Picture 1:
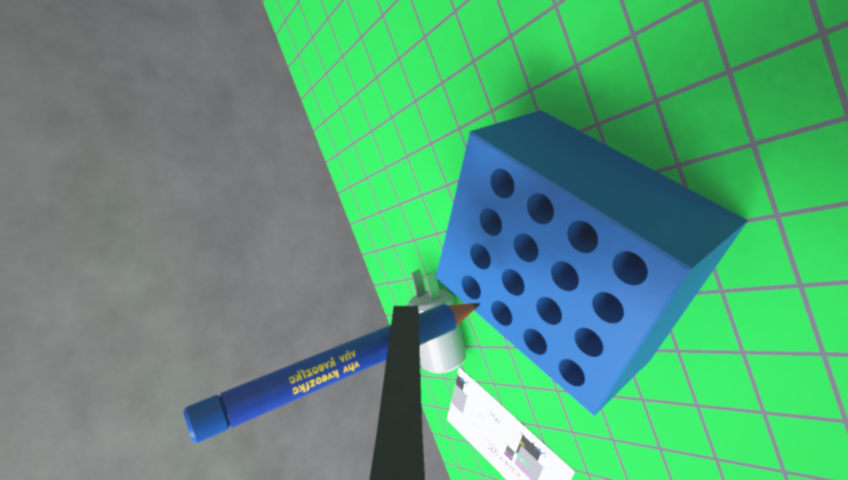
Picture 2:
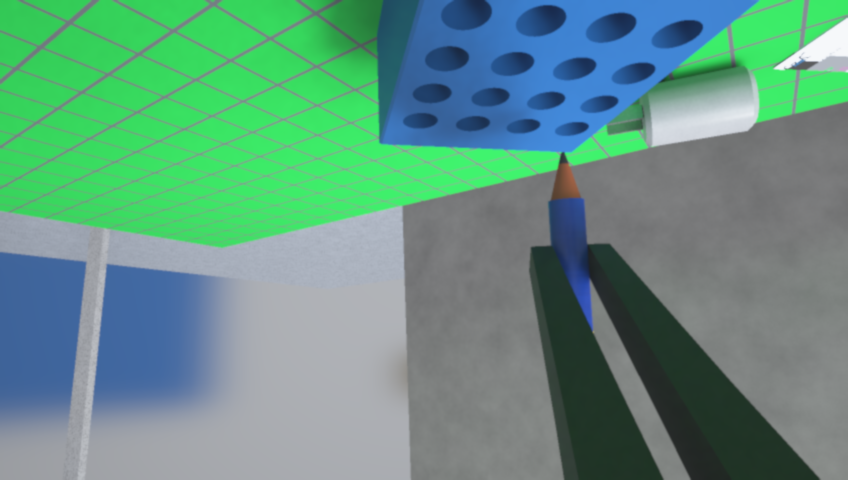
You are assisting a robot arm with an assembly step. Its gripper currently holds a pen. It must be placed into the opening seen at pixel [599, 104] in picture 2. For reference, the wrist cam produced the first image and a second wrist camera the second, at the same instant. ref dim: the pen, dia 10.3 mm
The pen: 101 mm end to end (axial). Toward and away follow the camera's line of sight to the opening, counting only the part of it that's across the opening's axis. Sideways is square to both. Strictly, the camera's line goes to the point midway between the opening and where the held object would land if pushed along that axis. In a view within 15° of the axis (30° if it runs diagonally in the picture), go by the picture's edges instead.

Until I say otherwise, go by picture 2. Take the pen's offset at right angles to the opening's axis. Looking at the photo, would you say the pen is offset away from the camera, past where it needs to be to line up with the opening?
No
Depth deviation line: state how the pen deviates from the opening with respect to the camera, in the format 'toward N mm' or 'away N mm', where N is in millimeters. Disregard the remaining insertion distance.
toward 4.8 mm
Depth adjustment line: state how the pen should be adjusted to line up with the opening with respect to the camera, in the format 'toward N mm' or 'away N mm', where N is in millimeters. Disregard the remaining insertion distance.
away 4.8 mm
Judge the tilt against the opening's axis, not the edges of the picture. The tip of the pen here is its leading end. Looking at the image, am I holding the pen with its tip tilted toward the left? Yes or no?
No
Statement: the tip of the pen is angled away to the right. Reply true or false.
true
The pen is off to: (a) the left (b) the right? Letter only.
a
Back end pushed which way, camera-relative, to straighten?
Toward the camera.
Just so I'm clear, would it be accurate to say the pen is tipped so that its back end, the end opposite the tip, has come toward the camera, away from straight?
No
